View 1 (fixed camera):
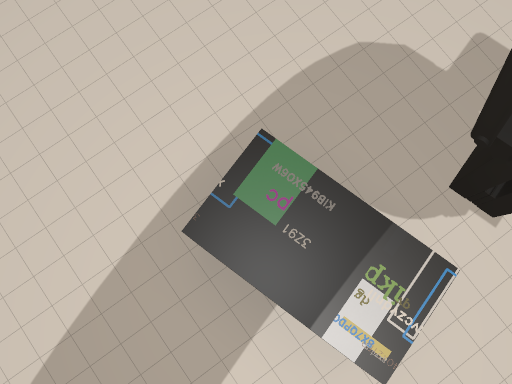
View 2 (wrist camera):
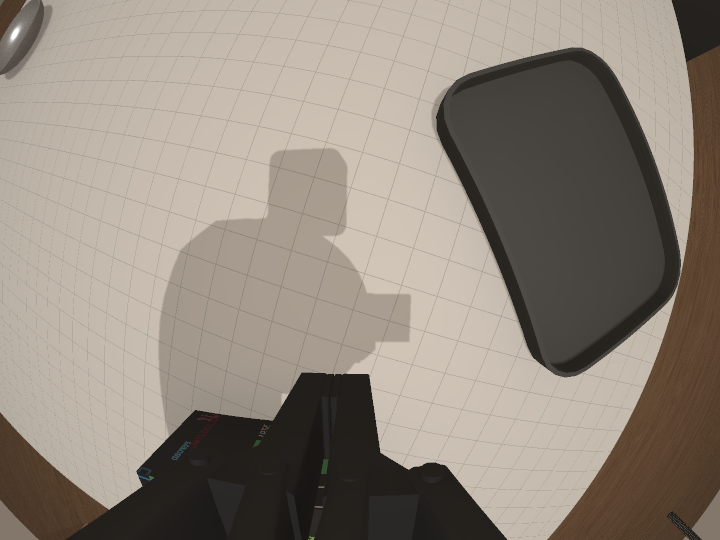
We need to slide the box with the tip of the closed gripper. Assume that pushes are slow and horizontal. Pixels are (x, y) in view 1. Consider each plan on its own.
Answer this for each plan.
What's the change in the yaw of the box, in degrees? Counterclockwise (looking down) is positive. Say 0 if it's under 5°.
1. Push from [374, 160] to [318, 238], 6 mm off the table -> 0
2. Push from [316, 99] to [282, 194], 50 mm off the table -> 17
